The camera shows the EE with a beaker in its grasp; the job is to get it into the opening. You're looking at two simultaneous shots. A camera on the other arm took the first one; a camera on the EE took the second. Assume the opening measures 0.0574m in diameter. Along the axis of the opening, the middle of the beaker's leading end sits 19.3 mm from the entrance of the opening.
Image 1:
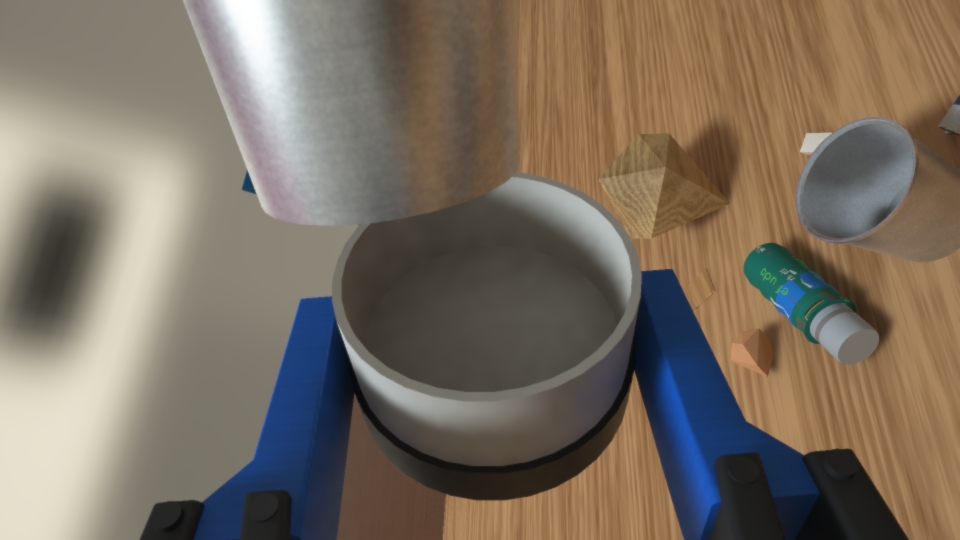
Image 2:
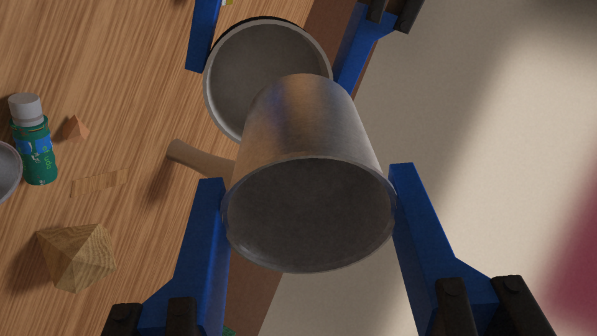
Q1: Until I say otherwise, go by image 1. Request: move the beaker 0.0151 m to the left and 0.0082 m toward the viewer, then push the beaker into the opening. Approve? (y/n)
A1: No. That move goes the wrong way. Tilt the beaker's rear end 22 degrees toward the viewer, pivoting on its leading end. Shift the beaker 0.0151 m to the right and 0.0082 m toward the viewer. Then guide it straight in.
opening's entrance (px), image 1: (484, 268)
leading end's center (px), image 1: (392, 176)
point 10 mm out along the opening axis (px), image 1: (482, 232)
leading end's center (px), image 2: (301, 122)
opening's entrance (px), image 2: (269, 89)
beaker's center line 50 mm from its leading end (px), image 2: (308, 208)
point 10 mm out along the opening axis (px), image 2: (270, 92)
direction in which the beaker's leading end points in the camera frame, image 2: [-0.04, -0.67, 0.74]
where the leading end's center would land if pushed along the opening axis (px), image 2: (296, 112)
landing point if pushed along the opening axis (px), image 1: (407, 249)
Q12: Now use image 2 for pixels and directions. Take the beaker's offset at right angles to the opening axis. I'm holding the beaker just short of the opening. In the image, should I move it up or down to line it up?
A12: up
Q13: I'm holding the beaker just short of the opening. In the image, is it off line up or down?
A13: down
